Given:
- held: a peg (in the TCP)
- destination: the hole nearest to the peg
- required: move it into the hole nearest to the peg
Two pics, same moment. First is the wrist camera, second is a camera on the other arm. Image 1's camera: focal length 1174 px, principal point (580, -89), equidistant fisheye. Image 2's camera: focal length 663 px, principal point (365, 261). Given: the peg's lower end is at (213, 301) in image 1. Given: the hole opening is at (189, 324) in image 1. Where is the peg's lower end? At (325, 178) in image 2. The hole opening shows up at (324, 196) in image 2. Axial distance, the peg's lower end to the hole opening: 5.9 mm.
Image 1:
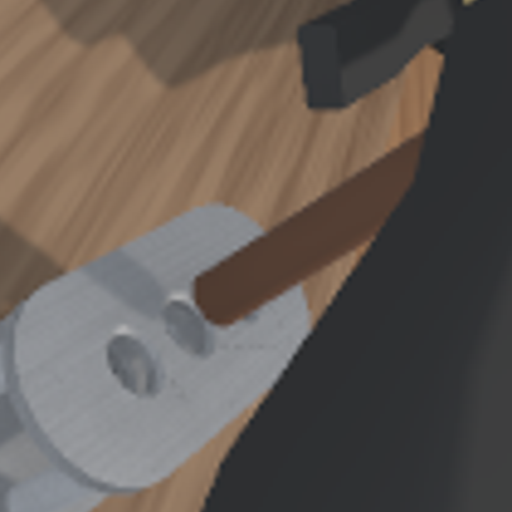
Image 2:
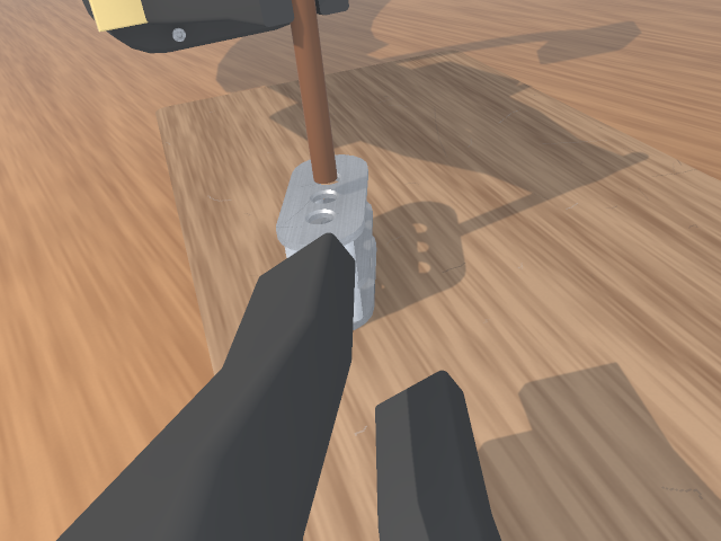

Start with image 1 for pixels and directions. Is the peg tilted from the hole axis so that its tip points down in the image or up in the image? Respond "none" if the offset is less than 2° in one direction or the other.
none
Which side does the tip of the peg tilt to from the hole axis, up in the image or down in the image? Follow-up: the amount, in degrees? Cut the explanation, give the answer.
down, 0.6°
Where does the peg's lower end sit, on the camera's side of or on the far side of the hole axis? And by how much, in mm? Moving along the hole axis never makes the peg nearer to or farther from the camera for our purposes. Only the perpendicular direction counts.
camera's side, 0.7 mm
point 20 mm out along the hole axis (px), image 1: (300, 258)
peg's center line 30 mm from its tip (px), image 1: (393, 187)
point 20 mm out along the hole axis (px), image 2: (315, 136)
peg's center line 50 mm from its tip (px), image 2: (302, 8)
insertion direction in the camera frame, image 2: [0.10, 0.84, 0.53]
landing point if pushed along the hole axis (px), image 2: (328, 195)
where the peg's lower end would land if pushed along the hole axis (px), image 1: (182, 319)
